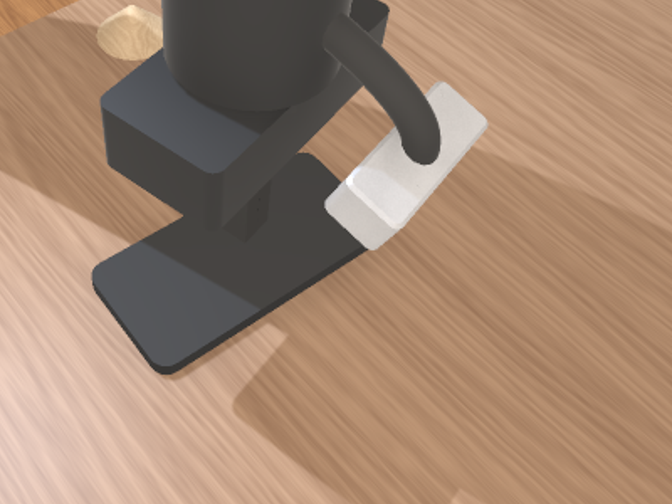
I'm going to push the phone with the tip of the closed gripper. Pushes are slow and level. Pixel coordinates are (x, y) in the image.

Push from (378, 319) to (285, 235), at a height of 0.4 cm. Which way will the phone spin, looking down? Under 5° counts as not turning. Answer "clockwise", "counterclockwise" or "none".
counterclockwise
